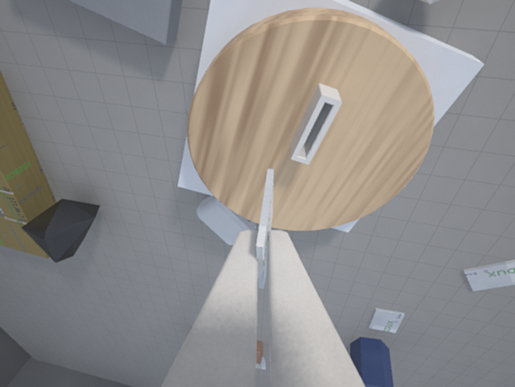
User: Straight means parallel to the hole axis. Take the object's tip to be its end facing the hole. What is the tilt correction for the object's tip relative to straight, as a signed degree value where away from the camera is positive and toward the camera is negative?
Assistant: +3°
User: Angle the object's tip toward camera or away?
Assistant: away
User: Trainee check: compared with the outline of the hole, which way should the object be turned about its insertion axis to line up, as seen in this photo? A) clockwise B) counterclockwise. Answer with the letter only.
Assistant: A
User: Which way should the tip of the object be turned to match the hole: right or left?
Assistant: Left
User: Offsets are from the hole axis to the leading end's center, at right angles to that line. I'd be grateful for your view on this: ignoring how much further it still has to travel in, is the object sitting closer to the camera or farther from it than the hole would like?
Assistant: farther
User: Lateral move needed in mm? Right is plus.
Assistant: 18.2 mm
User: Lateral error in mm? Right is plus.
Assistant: -18.2 mm
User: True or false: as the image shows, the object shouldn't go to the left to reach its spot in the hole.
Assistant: True
